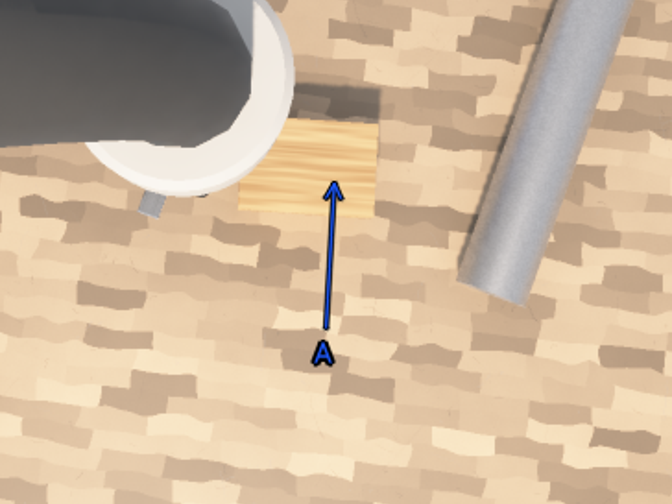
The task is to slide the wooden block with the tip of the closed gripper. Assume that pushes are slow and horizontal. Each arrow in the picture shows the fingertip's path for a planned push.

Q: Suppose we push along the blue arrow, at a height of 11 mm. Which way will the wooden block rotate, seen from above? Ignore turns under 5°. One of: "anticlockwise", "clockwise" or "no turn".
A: anticlockwise
